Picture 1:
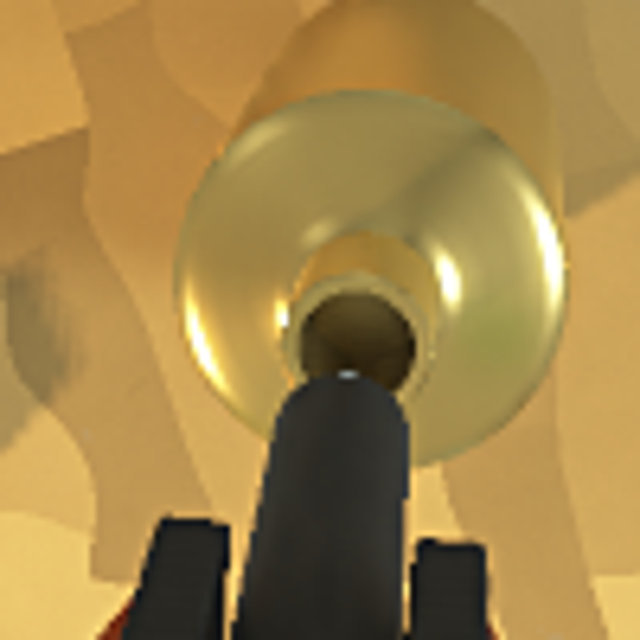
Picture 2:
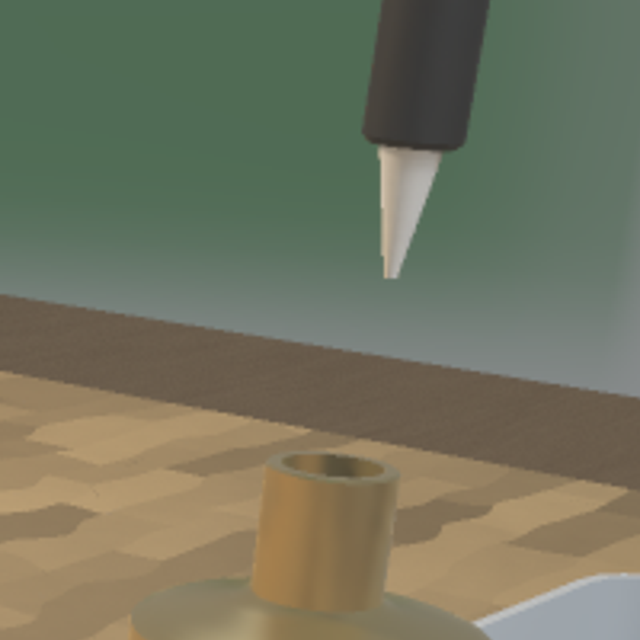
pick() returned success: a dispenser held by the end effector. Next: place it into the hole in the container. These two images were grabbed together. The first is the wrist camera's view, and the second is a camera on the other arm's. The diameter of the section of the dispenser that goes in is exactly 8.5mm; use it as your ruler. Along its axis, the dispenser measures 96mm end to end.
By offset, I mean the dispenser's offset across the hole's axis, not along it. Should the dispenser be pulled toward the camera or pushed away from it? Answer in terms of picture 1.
pushed

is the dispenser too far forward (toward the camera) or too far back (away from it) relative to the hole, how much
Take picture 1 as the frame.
too far forward, 5.5 mm

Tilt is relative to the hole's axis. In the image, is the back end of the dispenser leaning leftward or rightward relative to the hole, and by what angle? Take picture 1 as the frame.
Rightward, 2°
